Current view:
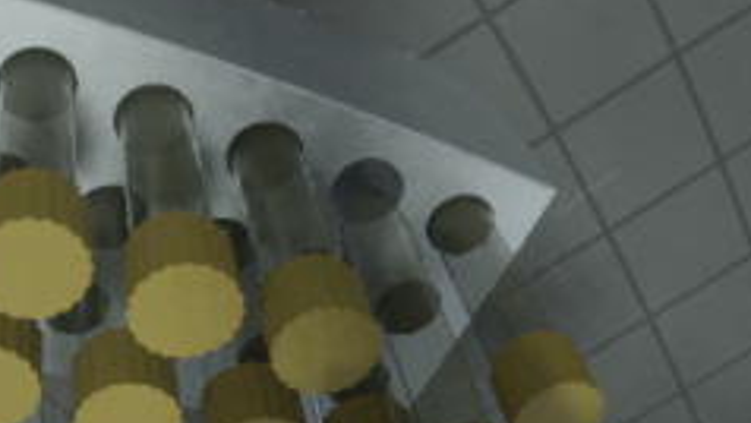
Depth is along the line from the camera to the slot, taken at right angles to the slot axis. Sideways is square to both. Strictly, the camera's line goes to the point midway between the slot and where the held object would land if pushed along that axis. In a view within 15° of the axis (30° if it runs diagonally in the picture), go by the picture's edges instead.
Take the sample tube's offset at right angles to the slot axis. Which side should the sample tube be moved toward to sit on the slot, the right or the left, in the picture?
right

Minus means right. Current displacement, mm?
1.3 mm

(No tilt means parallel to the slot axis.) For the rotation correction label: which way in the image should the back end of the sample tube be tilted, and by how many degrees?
Right, 2.0°

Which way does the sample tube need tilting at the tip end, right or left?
Left
